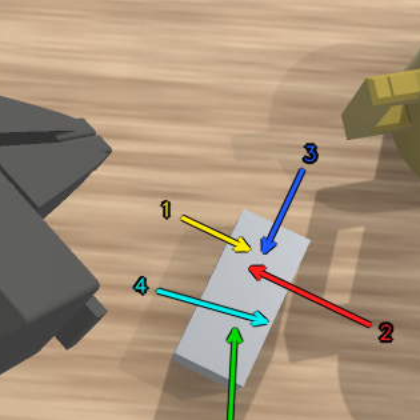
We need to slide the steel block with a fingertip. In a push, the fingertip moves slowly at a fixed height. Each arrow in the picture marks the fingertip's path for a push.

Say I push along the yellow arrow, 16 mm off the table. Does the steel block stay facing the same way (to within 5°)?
No
